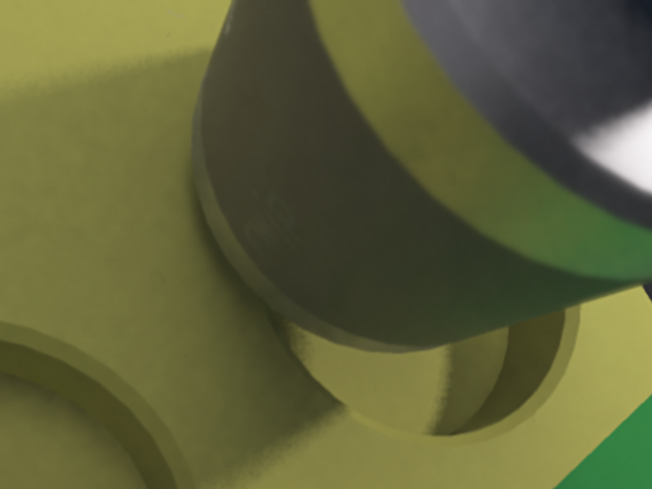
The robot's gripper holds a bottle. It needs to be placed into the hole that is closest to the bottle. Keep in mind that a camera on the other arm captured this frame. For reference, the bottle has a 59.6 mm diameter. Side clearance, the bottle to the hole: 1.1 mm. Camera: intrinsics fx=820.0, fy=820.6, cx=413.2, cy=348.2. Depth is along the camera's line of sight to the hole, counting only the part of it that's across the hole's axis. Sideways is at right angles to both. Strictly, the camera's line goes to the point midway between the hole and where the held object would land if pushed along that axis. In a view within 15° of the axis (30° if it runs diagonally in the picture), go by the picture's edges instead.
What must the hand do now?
Swing the bottle's back end 8° away from the camera, pivoting on its leading end. Move the bottle 16.8 mm down in the image and 4.2 mm away from the camera. Then slide it straight in.
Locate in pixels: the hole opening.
(432, 259)
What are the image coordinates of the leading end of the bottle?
(380, 169)
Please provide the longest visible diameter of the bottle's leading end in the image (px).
355 px
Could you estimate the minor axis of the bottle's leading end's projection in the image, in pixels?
307 px
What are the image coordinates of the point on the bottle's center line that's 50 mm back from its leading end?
(554, 11)
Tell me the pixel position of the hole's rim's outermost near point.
(310, 364)
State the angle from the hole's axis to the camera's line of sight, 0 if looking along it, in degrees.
36°
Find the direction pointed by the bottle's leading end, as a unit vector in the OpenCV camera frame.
[-0.40, 0.13, 0.91]
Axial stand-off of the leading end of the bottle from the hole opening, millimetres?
9.8 mm
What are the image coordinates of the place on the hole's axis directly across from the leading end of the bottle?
(461, 239)
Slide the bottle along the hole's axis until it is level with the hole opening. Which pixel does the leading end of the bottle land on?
(355, 193)
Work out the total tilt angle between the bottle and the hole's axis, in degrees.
8°
